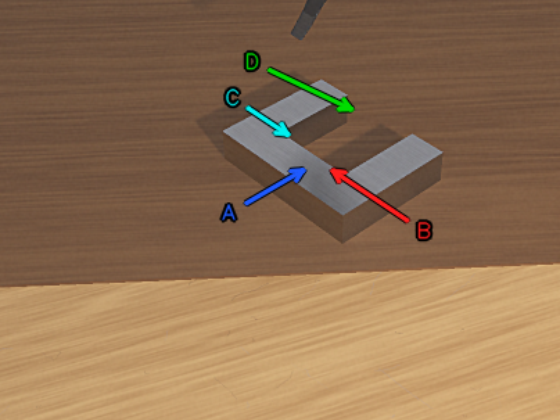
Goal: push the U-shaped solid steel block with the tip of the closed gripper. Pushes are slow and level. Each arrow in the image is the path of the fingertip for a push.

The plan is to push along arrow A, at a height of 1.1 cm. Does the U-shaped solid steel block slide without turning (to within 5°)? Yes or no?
Yes
